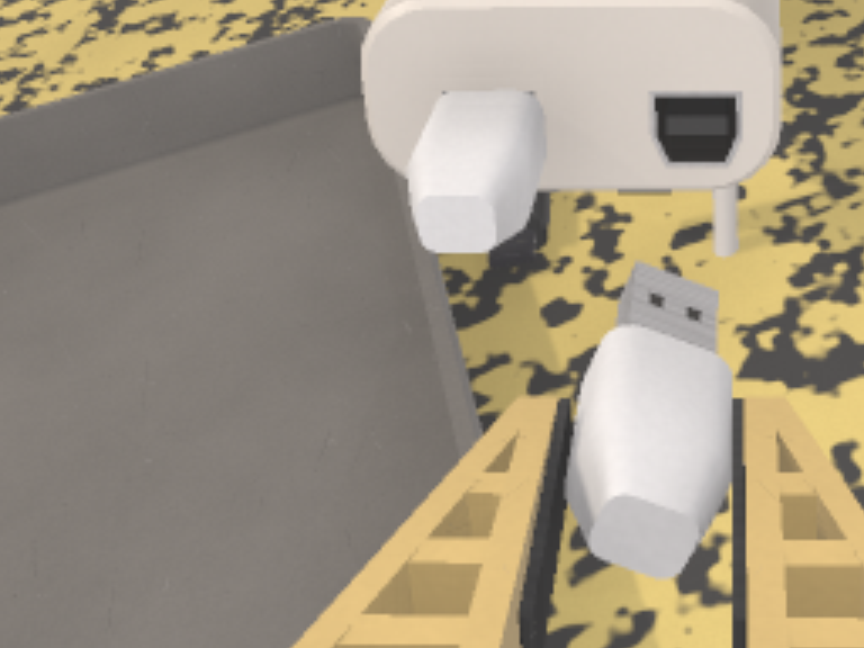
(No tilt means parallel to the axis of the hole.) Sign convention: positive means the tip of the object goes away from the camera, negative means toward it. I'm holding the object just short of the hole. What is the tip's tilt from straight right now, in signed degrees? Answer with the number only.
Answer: 3
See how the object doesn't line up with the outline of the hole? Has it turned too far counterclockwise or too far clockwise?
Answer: clockwise
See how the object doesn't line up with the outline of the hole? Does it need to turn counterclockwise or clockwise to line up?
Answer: counterclockwise
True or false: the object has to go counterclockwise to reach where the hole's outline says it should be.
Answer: True.
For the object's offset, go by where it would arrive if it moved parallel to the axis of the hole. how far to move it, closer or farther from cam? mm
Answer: closer, 7 mm
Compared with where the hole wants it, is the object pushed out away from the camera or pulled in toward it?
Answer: Pushed out
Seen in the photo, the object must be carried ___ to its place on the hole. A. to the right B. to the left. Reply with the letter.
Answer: A
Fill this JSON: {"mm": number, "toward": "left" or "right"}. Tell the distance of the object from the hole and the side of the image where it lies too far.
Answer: {"mm": 2, "toward": "left"}
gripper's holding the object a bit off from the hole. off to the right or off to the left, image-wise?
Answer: to the left
